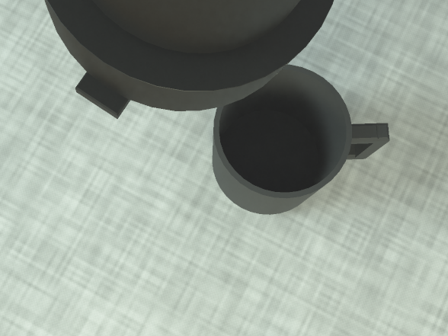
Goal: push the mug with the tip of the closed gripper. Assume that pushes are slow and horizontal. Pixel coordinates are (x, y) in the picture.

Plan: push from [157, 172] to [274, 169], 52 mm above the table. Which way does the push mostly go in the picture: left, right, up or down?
right

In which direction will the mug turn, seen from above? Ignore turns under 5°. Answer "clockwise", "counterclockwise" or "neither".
counterclockwise
